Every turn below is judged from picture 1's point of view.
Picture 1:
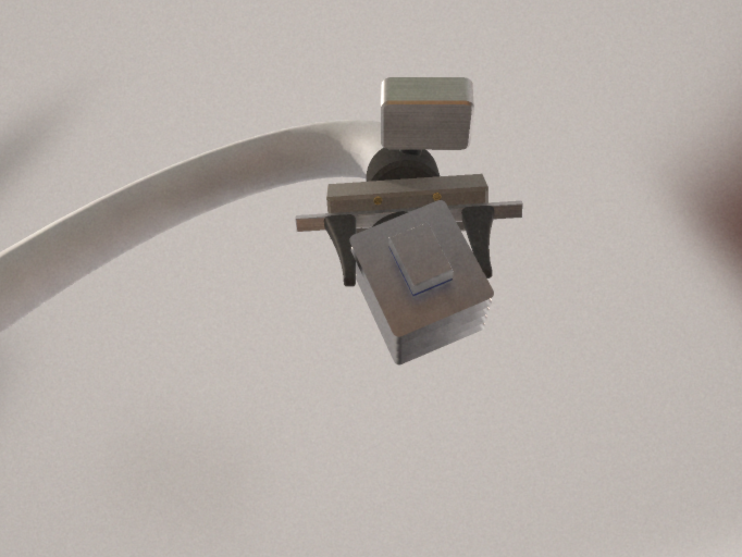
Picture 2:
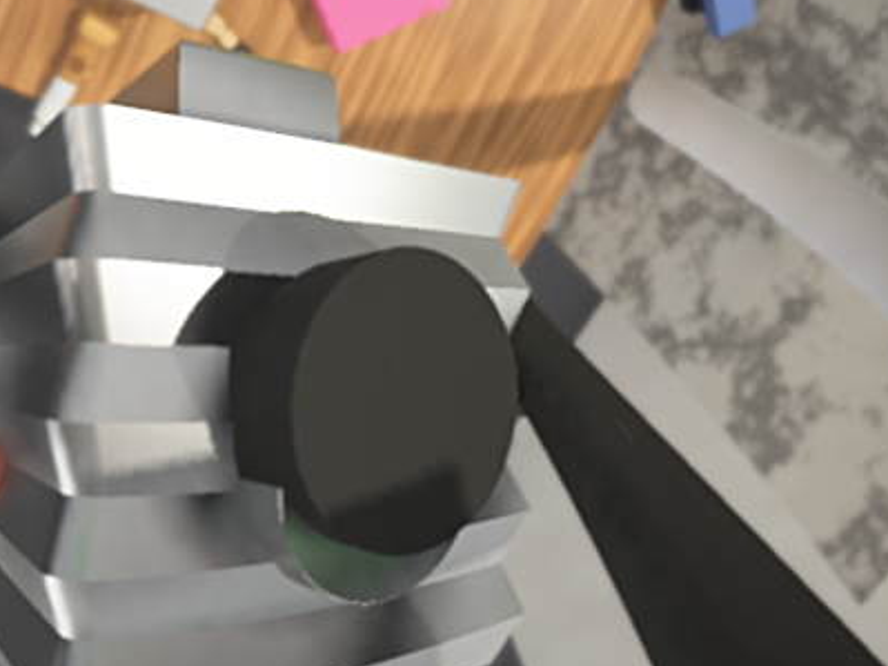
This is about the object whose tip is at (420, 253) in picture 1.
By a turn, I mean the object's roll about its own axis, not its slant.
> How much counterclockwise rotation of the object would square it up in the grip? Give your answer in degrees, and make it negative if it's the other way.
-20
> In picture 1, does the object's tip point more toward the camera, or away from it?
toward
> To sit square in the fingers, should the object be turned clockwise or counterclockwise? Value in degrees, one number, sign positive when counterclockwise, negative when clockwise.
-20
